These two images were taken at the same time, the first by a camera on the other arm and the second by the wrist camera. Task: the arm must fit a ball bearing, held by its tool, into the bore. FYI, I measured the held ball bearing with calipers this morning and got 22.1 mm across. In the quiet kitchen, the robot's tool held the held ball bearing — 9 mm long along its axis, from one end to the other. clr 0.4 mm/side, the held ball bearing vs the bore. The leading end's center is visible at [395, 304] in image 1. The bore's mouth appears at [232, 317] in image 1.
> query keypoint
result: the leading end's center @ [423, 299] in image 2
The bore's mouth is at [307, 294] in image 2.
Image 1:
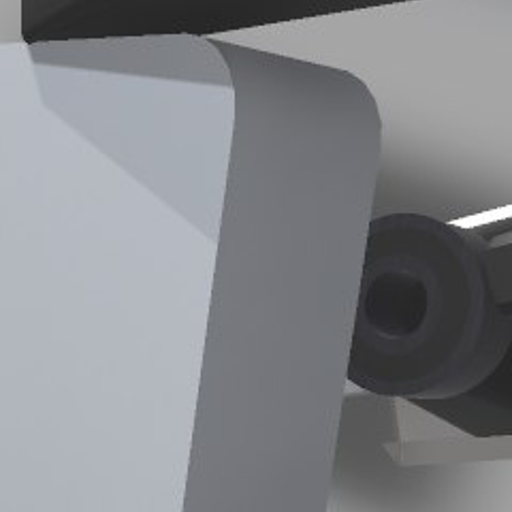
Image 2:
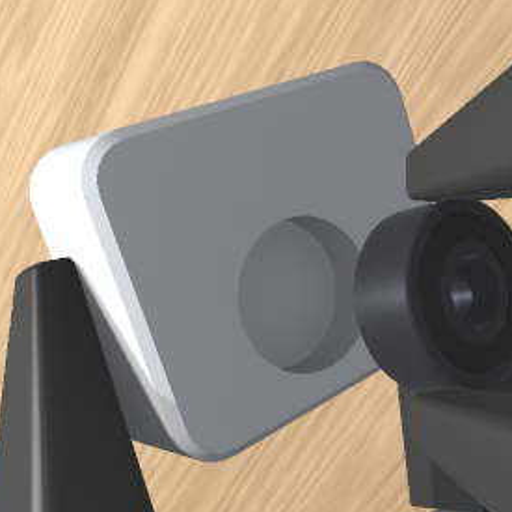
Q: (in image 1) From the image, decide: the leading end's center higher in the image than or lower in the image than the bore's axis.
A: higher

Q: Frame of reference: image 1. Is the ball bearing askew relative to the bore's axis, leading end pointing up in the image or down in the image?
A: up

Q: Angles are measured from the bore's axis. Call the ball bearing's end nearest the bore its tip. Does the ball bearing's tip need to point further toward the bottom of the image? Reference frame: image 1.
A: Yes

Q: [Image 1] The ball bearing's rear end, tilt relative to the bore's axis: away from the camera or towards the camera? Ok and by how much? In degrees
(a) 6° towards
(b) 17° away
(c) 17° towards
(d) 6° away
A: d
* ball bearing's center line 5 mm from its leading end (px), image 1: [416, 308]
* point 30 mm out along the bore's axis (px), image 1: [408, 319]
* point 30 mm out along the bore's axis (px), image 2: [448, 296]
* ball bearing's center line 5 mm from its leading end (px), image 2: [452, 294]
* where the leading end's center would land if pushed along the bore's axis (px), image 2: [297, 296]
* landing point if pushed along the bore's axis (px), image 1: [232, 299]
